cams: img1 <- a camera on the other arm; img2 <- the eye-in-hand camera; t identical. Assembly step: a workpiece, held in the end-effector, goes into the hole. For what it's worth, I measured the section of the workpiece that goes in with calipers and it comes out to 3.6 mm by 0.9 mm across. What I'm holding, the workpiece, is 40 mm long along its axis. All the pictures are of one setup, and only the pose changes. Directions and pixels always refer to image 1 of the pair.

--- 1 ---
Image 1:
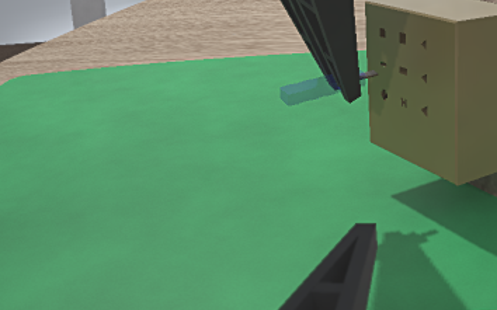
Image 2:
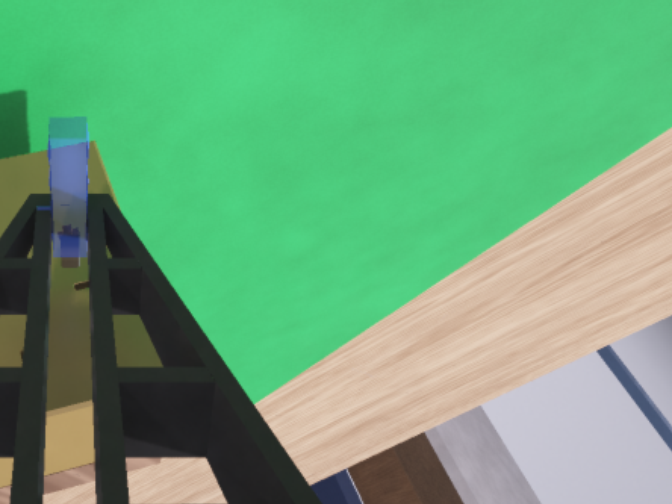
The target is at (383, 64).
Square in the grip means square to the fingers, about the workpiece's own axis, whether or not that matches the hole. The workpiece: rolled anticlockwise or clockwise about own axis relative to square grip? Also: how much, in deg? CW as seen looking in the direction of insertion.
0°
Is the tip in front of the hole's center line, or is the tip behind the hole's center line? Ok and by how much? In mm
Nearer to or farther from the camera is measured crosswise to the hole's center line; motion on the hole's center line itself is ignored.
In front, 2 mm

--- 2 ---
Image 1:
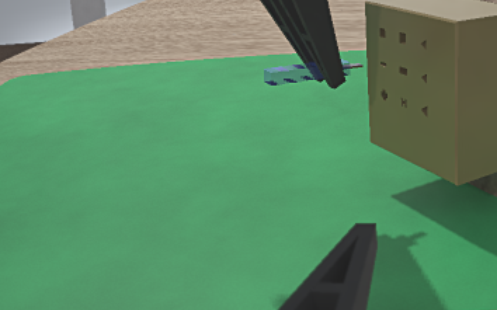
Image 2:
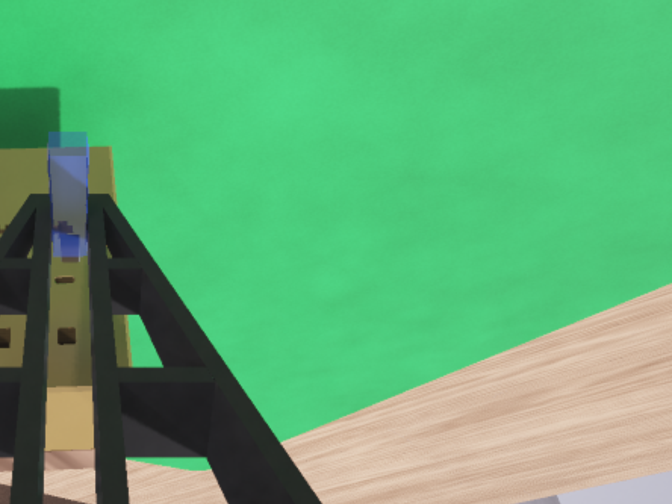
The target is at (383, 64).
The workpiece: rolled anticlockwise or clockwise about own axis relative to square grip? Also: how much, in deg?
0°
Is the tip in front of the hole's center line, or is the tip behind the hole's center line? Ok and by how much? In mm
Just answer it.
Behind, 1 mm

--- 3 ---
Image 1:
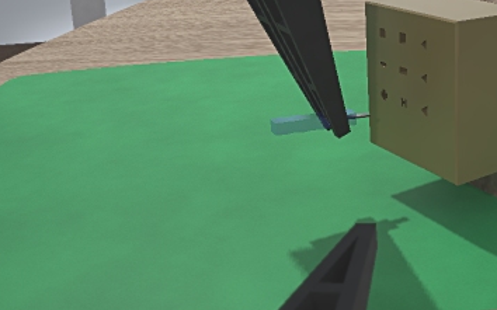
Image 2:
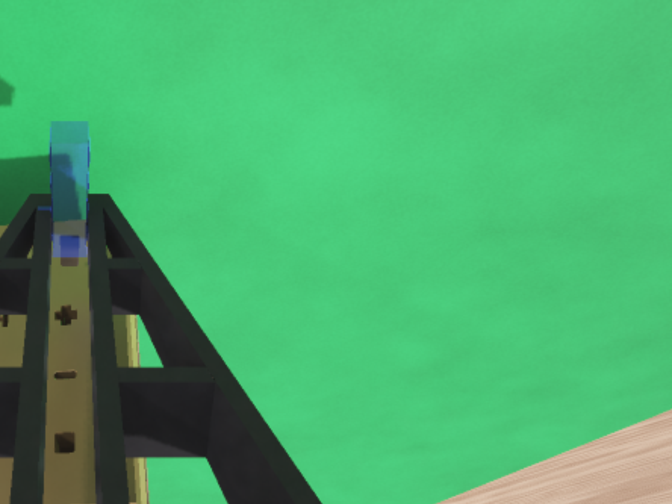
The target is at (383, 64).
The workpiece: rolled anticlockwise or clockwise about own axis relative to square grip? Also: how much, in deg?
0°
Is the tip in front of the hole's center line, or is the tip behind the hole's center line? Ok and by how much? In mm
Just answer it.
Behind, 8 mm

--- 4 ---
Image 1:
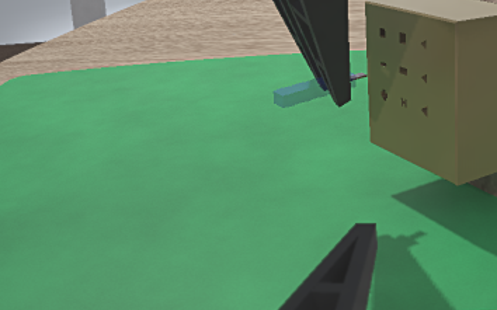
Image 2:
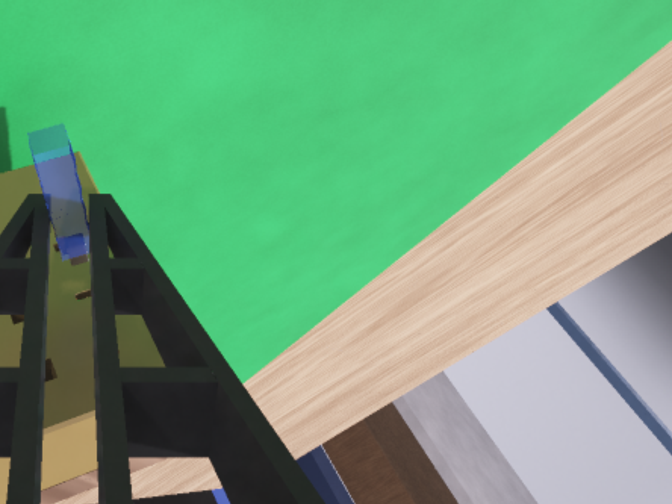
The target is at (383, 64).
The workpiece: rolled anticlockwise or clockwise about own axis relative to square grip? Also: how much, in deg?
Anticlockwise, 14°
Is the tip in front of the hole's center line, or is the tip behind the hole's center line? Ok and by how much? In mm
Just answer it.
0 mm

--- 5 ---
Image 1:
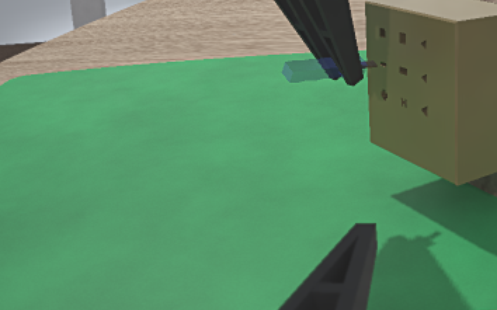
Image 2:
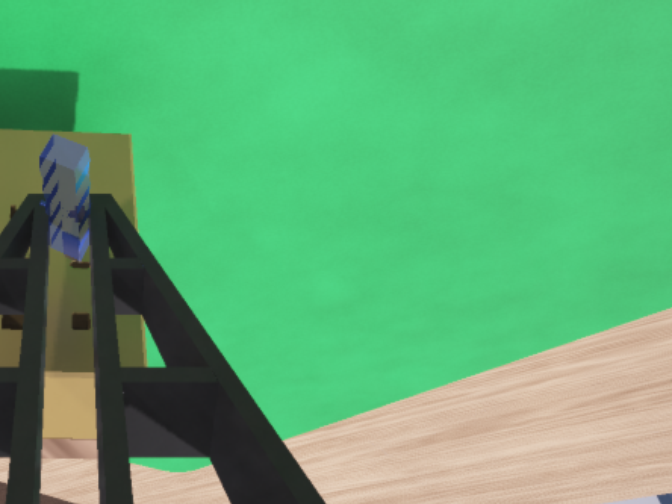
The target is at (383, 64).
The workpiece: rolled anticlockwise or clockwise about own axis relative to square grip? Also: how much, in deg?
Clockwise, 26°
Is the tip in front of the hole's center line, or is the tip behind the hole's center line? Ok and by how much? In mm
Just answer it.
In front, 2 mm

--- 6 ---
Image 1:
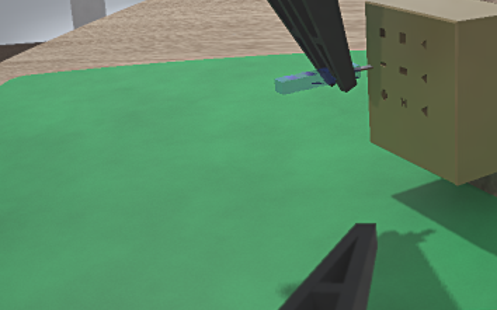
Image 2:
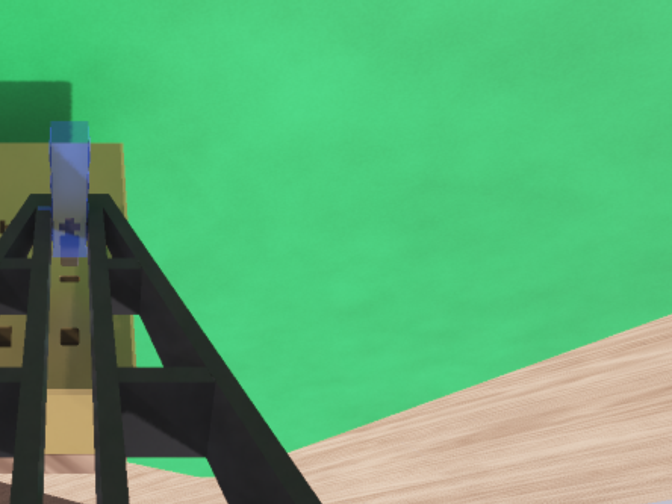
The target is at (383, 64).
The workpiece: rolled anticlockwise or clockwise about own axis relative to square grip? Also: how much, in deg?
0°
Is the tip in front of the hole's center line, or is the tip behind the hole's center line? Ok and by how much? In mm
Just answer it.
0 mm
